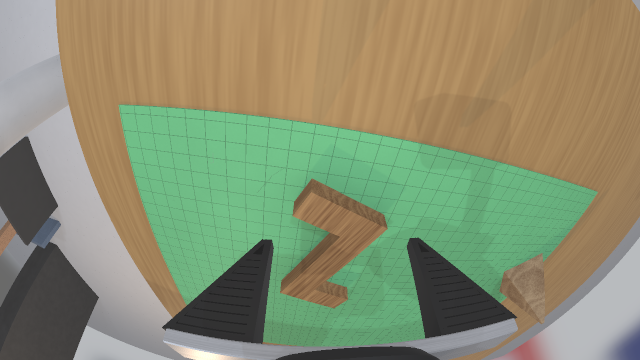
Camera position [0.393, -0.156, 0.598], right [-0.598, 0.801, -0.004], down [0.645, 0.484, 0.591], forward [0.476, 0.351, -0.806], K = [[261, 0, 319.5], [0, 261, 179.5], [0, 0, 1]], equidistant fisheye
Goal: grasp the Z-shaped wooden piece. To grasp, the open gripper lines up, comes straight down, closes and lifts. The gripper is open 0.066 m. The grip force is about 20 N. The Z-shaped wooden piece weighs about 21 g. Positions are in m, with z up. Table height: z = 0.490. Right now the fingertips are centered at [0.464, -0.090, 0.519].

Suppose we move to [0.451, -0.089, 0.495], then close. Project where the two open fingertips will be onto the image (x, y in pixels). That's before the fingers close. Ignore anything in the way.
[292, 197] and [416, 196]

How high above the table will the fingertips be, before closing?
0.005 m

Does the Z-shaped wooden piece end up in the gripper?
No.
